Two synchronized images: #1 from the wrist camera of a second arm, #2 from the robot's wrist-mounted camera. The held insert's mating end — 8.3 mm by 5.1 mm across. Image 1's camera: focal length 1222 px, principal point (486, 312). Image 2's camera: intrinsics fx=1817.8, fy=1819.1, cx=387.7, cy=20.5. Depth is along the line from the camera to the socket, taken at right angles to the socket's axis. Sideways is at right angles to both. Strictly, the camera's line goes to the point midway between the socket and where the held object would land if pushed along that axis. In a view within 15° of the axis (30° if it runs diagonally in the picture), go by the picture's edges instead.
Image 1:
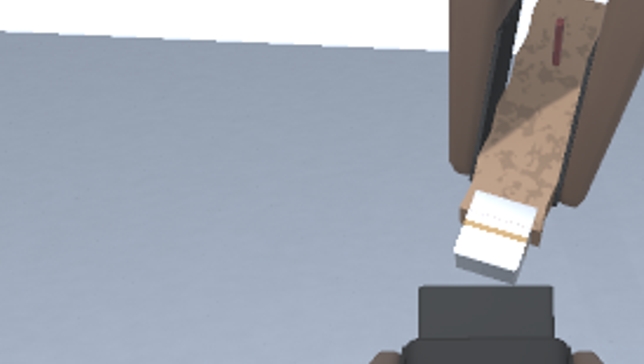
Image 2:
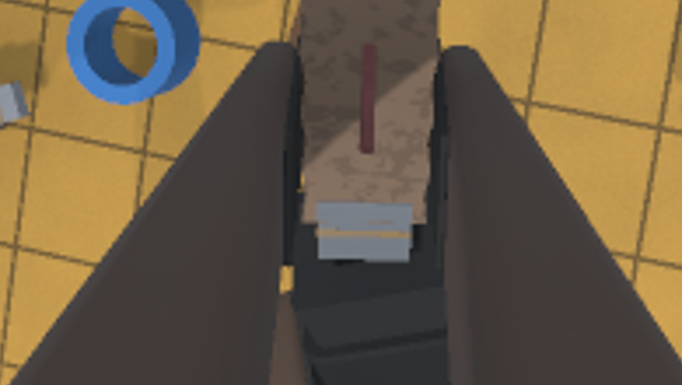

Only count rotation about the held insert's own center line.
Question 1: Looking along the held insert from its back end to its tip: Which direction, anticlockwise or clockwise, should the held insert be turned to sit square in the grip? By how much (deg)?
0 degrees

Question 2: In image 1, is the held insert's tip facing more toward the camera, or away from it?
Toward
